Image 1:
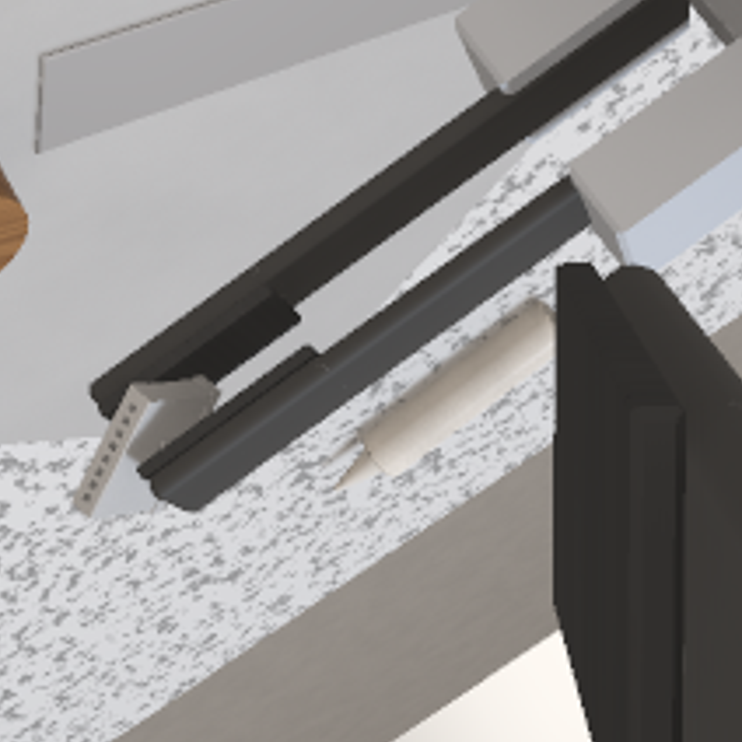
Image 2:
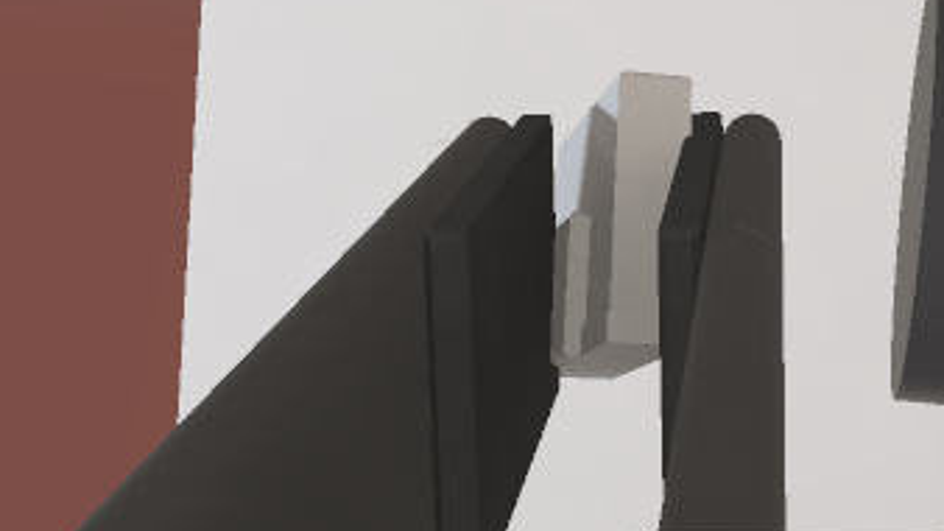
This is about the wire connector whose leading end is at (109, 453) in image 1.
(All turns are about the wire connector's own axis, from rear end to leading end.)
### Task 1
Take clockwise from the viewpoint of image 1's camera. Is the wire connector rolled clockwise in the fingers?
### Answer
No
